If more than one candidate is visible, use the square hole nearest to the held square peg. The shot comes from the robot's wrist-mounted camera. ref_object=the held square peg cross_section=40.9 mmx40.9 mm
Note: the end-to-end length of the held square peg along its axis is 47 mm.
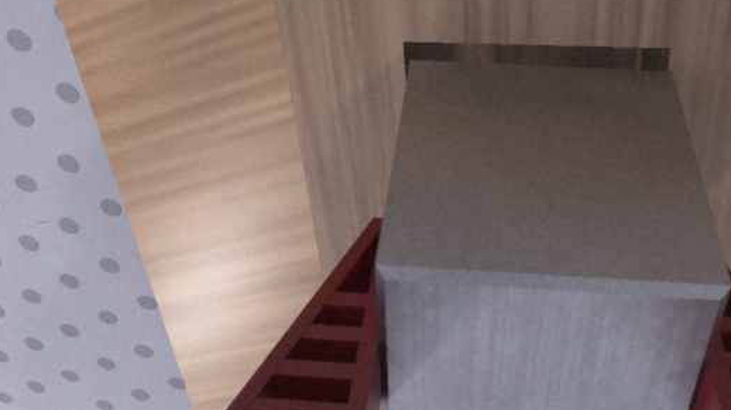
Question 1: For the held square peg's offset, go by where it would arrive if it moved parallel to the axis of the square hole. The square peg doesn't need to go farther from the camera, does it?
No, it doesn't.
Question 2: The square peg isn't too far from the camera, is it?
Yes, it is.
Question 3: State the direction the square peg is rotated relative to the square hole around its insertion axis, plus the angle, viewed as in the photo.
clockwise, 3°
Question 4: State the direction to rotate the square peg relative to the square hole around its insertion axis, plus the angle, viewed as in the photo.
counterclockwise, 3°
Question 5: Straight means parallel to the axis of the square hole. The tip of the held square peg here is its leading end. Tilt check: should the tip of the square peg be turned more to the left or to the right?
right
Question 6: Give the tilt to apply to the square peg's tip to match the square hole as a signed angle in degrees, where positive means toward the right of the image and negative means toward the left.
+4°
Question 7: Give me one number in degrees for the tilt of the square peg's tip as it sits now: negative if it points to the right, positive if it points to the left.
+4°
